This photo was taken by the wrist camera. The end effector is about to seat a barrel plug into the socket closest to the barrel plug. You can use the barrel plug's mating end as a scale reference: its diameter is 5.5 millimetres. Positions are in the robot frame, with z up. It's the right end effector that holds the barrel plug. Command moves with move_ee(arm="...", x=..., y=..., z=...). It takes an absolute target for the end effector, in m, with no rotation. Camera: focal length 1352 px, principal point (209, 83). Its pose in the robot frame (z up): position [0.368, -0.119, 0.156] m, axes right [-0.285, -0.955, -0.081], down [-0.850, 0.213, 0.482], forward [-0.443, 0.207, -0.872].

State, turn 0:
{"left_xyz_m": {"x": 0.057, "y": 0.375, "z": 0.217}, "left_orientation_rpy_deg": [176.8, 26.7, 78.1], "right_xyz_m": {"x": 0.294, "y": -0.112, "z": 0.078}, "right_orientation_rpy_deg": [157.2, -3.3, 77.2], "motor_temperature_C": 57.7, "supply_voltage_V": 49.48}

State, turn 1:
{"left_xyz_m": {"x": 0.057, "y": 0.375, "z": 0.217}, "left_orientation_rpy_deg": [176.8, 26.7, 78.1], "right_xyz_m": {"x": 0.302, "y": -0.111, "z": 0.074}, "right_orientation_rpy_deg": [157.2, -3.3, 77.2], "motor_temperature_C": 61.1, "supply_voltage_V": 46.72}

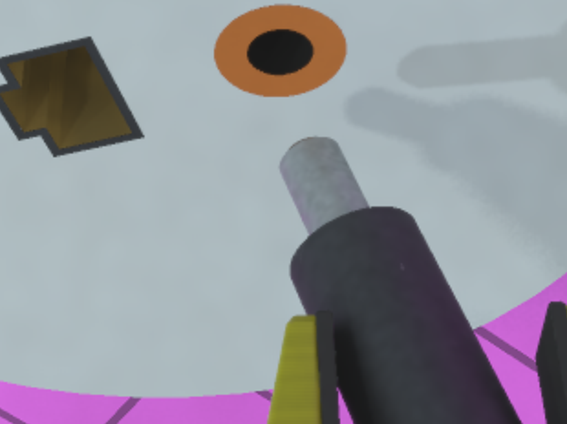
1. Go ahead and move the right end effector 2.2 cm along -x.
move_ee(arm="right", x=0.280, y=-0.111, z=0.074)
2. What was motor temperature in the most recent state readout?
61.1 C
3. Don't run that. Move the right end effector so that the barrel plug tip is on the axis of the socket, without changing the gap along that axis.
move_ee(arm="right", x=0.306, y=-0.110, z=0.075)
